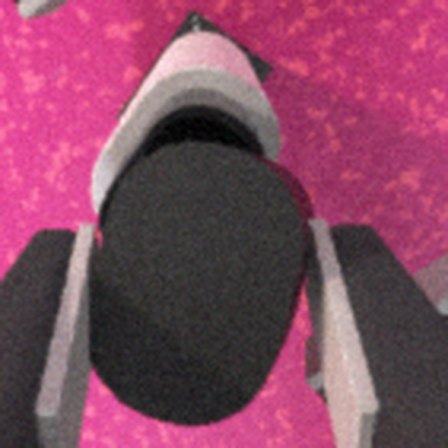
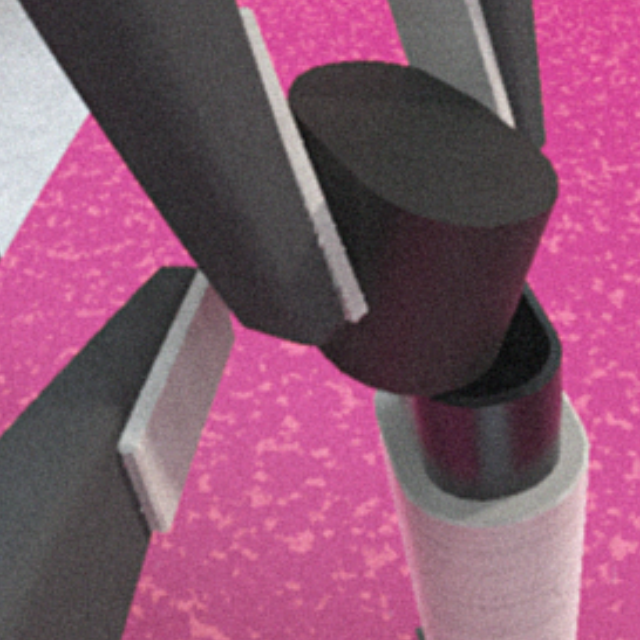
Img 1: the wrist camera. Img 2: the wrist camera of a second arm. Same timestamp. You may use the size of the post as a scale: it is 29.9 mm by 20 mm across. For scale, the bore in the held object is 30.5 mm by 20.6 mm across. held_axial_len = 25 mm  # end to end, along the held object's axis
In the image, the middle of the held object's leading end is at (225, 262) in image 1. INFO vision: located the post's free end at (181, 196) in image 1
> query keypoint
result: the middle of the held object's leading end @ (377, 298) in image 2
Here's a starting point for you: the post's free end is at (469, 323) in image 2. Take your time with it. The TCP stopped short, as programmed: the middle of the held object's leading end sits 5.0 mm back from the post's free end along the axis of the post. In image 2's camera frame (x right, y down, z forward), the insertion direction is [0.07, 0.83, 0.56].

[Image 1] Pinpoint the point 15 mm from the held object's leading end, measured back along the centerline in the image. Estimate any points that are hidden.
(205, 274)
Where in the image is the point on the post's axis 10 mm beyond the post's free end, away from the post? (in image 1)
(179, 215)
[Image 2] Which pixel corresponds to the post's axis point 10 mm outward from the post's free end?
(464, 263)
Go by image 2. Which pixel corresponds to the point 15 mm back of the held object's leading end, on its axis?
(402, 203)
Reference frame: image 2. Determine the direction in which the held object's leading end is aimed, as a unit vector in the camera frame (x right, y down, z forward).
[-0.25, 0.81, 0.54]
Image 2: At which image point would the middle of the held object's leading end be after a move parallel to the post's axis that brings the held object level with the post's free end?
(382, 326)
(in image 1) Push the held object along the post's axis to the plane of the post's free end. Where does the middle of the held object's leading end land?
(224, 251)
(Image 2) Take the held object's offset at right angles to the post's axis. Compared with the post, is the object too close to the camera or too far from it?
Too far
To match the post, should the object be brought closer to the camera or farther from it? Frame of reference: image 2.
Closer
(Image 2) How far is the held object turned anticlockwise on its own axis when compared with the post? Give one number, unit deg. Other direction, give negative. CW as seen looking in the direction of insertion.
+22
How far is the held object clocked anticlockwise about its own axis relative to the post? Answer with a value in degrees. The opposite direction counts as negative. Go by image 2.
+22
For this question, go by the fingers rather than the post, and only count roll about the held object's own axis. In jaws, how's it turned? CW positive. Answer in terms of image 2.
+16°
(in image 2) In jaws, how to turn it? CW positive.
-16°
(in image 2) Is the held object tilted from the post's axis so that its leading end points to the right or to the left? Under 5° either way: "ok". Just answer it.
Left
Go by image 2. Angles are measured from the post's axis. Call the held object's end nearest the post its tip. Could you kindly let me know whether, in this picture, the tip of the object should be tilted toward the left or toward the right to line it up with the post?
The tip should be tilted toward the right.
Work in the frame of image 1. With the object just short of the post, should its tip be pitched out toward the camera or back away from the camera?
Out toward the camera
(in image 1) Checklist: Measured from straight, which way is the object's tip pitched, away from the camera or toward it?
The tip is pitched 14° away from the camera.
